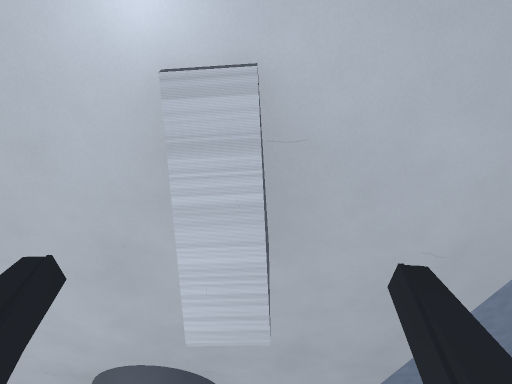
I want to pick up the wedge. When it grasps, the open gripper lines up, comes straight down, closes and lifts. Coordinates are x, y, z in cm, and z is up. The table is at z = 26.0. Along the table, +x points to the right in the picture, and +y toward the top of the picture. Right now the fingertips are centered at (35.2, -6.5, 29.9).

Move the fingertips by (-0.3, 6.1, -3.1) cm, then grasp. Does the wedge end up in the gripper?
No

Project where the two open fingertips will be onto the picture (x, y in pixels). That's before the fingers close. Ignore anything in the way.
(23, 37) and (406, 44)

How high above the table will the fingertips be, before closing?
0.7 cm
